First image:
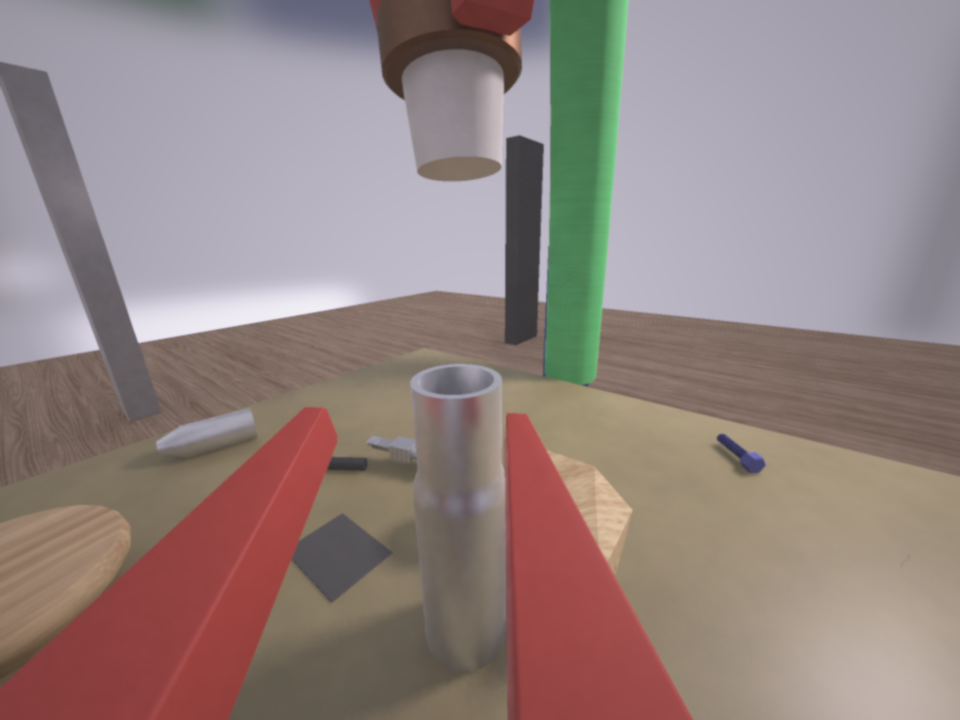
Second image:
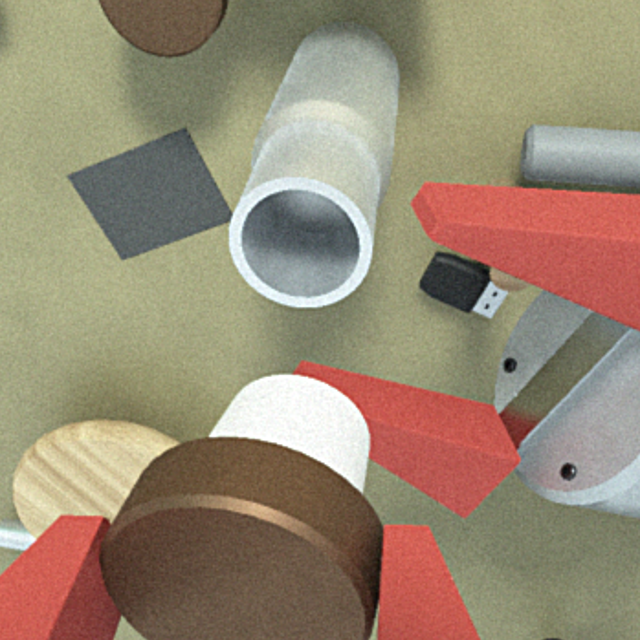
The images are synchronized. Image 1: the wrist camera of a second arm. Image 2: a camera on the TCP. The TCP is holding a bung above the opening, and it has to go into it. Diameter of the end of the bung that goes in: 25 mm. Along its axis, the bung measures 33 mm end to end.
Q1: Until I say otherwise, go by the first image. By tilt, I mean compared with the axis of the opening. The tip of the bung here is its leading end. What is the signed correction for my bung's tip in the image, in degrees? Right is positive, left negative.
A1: -2.5°

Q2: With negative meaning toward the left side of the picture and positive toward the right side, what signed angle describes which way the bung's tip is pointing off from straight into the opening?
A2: +2.5°

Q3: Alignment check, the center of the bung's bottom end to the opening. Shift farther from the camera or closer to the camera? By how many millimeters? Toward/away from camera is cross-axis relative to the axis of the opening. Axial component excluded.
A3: farther, 6.8 mm

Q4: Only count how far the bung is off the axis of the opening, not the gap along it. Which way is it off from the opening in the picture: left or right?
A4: Right

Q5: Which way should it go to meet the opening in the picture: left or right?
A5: Left

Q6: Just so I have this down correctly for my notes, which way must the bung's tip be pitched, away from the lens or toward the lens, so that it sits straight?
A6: Away

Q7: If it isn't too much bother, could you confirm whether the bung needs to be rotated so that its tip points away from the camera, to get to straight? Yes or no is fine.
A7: Yes
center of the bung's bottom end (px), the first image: (459, 170)
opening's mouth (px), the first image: (456, 379)
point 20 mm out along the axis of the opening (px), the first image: (454, 321)
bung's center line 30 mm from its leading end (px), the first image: (449, 38)
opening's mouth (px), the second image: (300, 245)
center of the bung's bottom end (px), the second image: (298, 434)
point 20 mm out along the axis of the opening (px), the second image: (287, 292)
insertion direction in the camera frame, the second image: [0.04, -0.62, 0.78]
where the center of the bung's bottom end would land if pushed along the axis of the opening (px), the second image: (335, 247)
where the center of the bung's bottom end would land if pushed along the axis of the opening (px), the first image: (466, 386)

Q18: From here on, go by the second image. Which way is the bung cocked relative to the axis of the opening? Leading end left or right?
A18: right

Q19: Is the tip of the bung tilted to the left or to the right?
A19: The tip is tilted to the right.
